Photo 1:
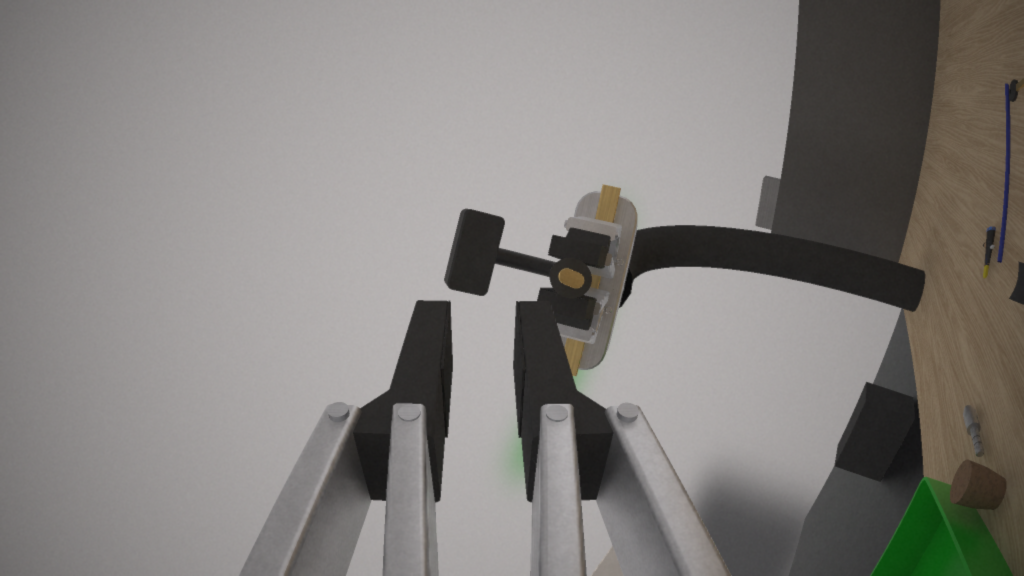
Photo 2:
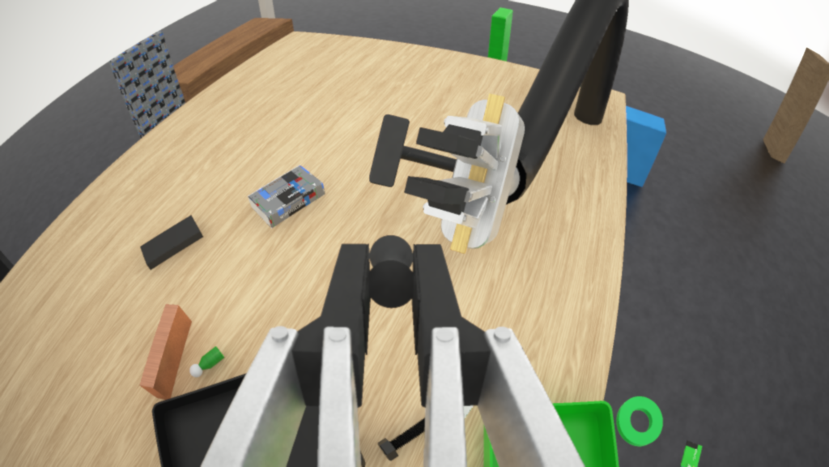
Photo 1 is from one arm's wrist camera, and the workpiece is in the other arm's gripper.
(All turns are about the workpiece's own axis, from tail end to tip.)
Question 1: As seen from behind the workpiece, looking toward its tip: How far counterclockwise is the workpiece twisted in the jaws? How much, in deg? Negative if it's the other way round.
10

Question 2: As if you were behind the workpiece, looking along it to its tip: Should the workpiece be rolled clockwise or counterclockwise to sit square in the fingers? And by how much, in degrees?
Clockwise, 10°
